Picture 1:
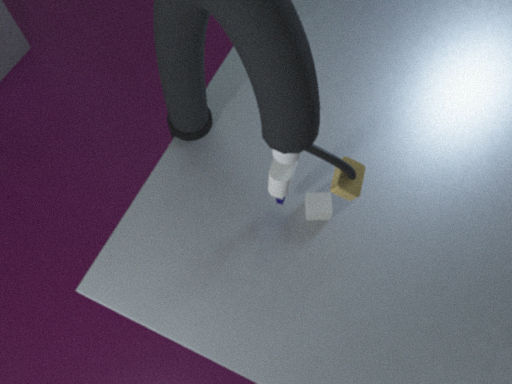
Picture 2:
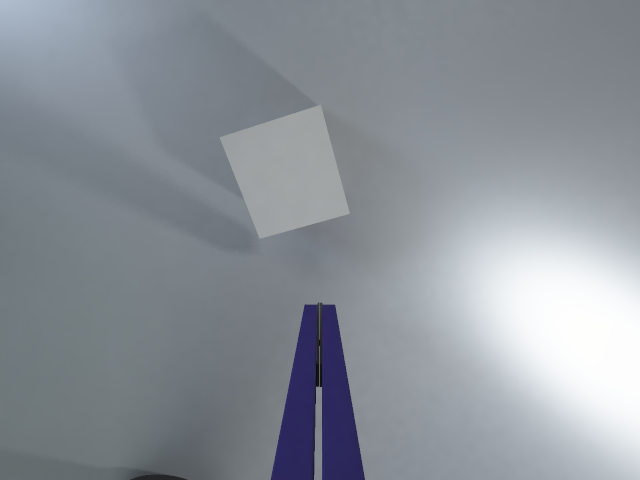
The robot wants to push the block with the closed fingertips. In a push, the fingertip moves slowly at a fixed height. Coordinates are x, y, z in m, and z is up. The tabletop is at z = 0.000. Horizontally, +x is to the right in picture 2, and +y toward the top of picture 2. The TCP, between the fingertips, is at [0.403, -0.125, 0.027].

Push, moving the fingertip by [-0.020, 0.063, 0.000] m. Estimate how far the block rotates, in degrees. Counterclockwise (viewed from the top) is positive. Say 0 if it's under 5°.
-24

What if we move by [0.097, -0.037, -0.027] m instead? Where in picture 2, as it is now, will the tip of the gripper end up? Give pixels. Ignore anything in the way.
[474, 336]

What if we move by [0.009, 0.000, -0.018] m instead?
[335, 293]

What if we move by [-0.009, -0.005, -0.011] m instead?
[303, 308]

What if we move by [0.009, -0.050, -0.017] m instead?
[334, 364]

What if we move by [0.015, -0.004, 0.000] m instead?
[349, 319]

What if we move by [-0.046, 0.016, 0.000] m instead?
[226, 284]

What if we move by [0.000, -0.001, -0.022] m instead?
[320, 290]
